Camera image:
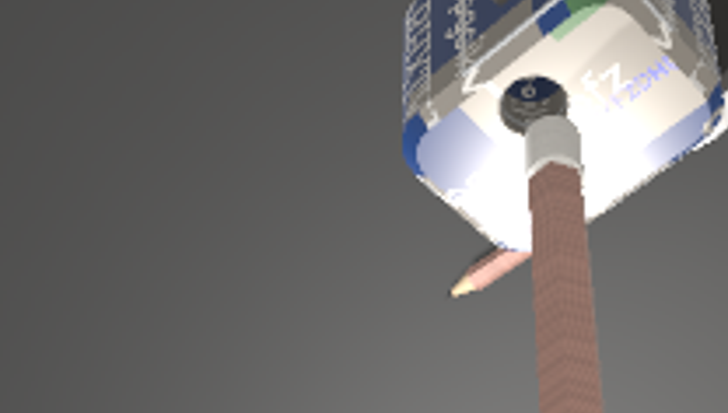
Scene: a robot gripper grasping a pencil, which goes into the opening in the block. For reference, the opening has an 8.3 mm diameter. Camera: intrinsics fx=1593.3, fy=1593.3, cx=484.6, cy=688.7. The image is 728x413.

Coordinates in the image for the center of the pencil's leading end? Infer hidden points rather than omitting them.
(552, 137)
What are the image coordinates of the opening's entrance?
(534, 106)
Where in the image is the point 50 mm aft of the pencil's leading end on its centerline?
(570, 386)
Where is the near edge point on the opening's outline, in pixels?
(532, 77)
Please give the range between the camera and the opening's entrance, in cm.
21.0 cm
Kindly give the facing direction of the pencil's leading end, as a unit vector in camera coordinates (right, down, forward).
[-0.01, -0.75, 0.66]
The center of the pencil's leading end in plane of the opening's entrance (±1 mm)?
yes
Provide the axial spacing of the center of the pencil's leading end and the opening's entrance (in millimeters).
1 mm
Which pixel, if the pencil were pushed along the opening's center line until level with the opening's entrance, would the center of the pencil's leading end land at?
(551, 134)
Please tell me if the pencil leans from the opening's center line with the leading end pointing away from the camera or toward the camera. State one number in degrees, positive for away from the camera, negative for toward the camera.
6.7
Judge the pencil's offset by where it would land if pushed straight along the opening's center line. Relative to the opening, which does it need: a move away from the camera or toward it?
toward
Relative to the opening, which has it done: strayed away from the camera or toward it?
away
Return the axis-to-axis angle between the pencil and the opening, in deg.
6.7°
